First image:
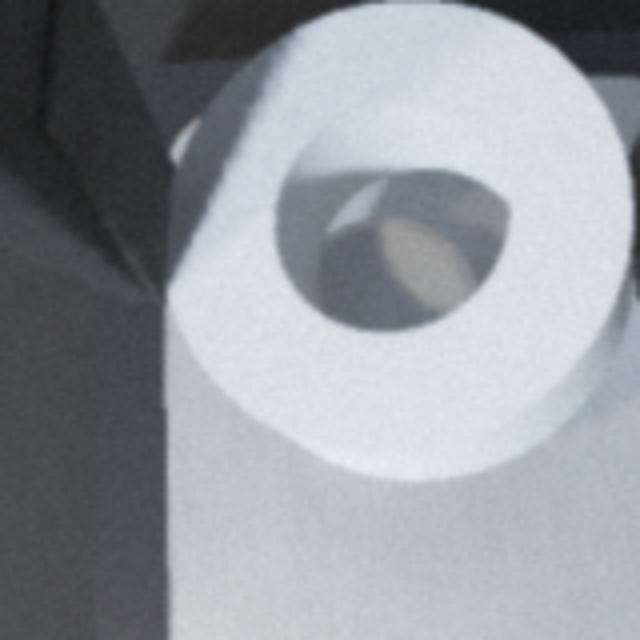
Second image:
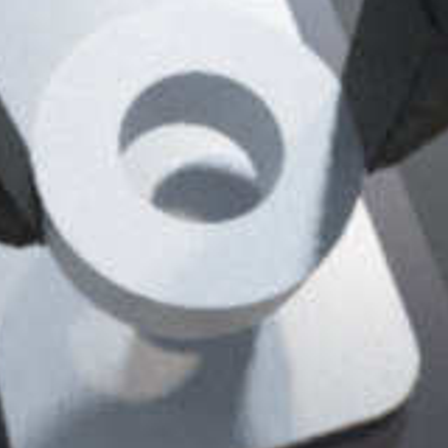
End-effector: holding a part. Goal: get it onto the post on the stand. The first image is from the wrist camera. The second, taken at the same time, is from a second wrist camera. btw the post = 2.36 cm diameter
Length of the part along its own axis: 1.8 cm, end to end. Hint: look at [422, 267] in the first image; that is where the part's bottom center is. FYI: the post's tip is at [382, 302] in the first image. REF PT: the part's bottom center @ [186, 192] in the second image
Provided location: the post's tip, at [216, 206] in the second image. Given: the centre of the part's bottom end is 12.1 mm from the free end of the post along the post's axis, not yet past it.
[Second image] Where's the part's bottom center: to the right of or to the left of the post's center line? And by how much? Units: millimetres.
Left, 4.8 mm
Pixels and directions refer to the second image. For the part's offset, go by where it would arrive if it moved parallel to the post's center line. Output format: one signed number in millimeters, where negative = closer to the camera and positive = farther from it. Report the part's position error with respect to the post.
-1.1
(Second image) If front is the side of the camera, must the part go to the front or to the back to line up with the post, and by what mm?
To the back, 1.1 mm.
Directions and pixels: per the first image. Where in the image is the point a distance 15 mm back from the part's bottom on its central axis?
[396, 225]
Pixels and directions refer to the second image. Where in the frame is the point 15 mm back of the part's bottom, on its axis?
[199, 154]
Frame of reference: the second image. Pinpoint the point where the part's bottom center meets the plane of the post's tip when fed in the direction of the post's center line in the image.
[188, 214]
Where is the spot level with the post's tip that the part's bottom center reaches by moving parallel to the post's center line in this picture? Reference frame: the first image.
[423, 299]
